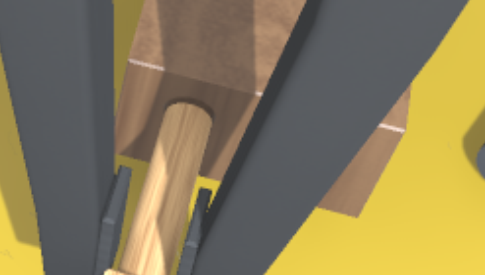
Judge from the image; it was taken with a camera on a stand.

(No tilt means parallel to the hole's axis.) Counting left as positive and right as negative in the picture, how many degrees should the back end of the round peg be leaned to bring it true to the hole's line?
-2°
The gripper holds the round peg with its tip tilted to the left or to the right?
The tip is tilted to the right.
